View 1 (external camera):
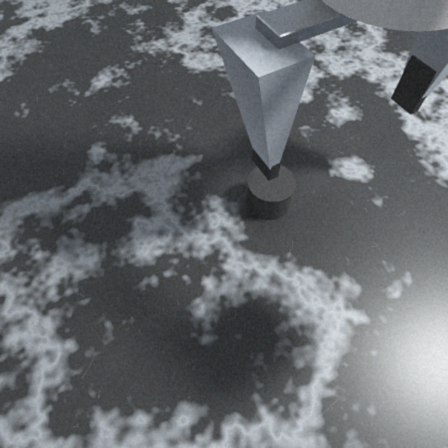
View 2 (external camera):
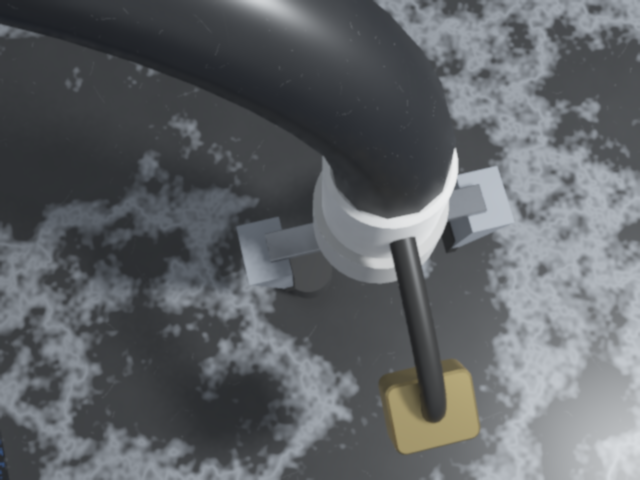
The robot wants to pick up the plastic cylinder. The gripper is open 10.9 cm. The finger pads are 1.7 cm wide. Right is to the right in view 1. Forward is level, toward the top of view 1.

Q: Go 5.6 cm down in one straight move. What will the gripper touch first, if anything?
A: The plastic cylinder
